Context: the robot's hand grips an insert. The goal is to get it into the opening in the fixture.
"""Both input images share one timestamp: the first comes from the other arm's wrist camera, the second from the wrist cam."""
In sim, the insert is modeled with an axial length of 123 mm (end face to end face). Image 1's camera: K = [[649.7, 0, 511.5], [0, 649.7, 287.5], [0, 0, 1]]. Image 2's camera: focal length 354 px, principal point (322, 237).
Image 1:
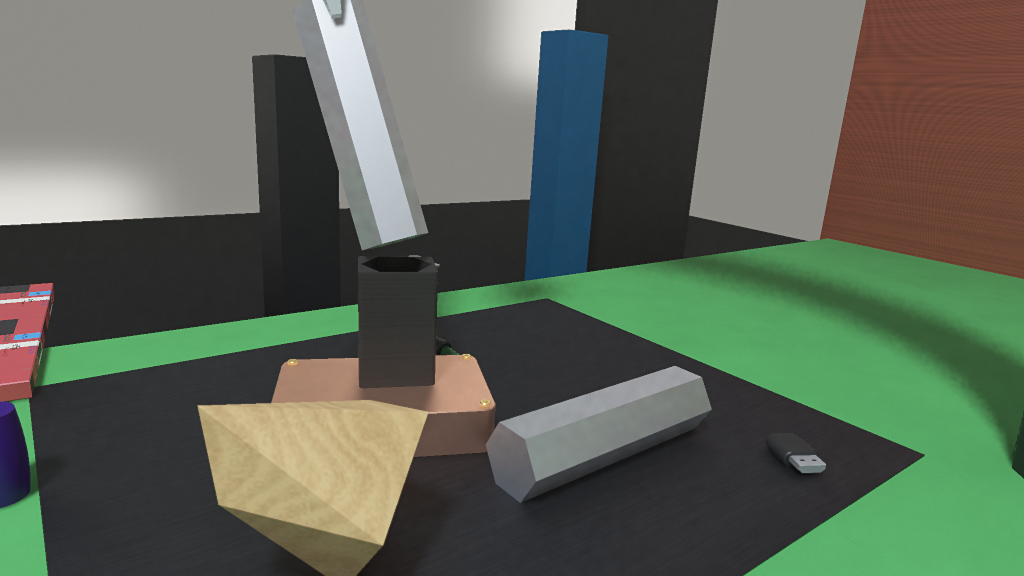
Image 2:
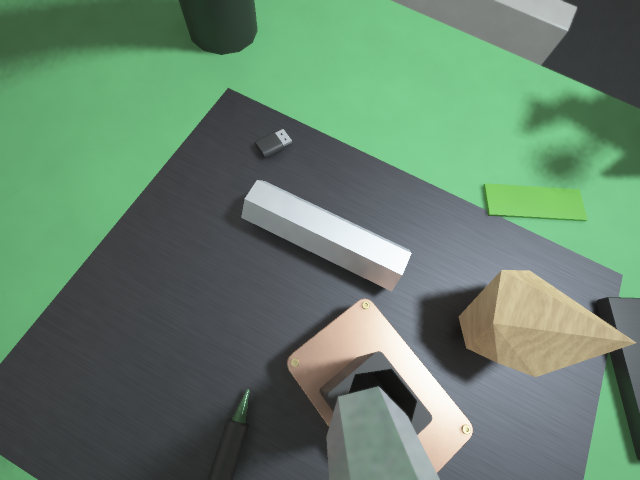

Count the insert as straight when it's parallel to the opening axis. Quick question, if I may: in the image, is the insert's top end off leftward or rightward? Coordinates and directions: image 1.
It is off 16° leftward.
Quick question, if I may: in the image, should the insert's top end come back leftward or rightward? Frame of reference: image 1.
It should come back 16° rightward.
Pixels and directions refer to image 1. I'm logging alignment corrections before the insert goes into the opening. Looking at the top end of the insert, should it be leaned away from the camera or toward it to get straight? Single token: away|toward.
toward
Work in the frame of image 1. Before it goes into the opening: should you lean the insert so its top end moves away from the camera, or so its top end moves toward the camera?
toward
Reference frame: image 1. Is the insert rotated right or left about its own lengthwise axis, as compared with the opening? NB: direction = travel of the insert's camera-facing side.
Right
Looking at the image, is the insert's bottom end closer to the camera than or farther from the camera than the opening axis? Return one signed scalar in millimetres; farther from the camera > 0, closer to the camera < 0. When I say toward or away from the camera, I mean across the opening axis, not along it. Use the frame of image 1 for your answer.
10.3
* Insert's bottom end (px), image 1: (395, 241)
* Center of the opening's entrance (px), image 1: (397, 264)
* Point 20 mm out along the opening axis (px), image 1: (397, 225)
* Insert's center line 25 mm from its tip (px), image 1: (382, 194)
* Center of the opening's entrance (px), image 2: (379, 407)
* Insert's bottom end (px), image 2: (366, 426)
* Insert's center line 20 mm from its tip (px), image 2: (375, 456)
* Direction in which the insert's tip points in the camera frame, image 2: [-0.02, -0.01, 1.00]
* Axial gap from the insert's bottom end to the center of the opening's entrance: 9.3 mm
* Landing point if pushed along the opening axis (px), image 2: (363, 423)
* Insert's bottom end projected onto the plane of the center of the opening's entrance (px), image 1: (395, 259)
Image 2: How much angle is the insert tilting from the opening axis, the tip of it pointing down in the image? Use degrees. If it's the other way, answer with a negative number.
-22
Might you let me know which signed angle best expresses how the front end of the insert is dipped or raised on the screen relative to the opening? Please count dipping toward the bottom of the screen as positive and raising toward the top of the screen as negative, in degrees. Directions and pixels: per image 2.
-22°
